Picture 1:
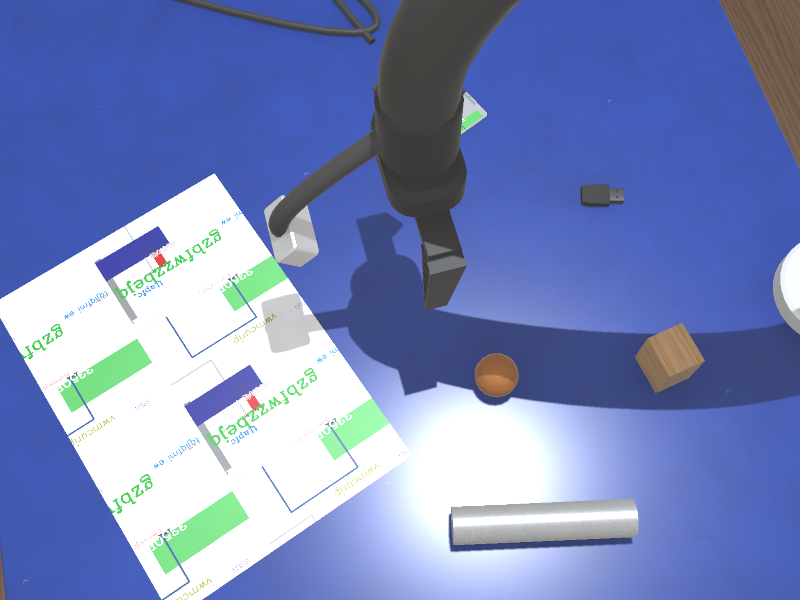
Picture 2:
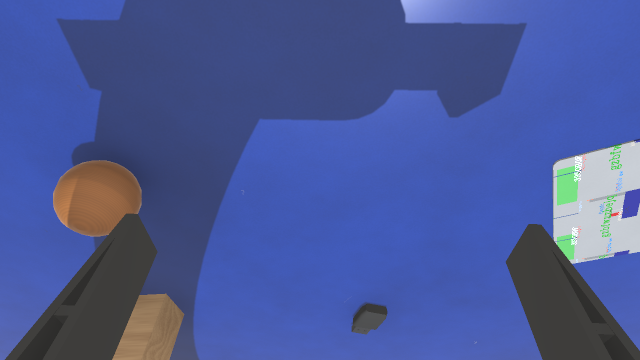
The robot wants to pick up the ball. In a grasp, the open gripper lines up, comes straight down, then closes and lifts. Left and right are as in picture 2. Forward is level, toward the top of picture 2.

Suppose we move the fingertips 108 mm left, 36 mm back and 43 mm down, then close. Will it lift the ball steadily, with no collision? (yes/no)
yes

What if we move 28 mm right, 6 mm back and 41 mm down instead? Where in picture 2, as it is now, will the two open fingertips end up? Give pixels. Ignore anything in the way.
(271, 159) and (548, 165)

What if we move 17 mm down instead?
(169, 189) and (495, 197)

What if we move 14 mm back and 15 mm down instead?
(179, 224) and (483, 233)

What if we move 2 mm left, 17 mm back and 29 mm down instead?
(187, 200) and (463, 207)
